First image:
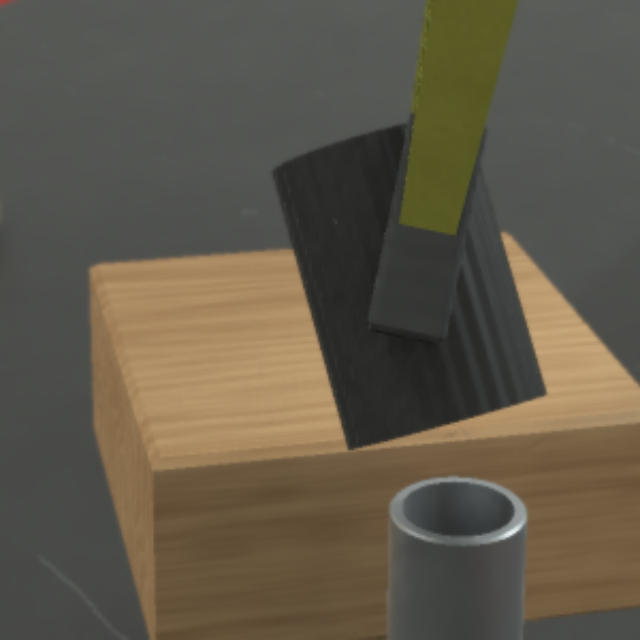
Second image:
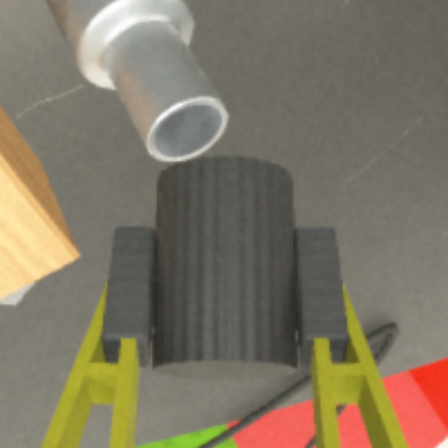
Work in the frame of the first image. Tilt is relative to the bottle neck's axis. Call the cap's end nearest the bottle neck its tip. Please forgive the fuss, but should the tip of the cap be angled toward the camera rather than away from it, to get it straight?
No
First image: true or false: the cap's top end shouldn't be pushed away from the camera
true
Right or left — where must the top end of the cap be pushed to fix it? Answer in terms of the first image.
It must be pushed to the right.
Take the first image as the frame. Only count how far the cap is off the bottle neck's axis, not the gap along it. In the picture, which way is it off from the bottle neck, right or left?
left
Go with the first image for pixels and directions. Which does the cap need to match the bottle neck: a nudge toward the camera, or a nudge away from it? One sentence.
It needs a nudge away from the camera.
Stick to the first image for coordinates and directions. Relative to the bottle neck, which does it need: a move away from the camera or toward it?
away
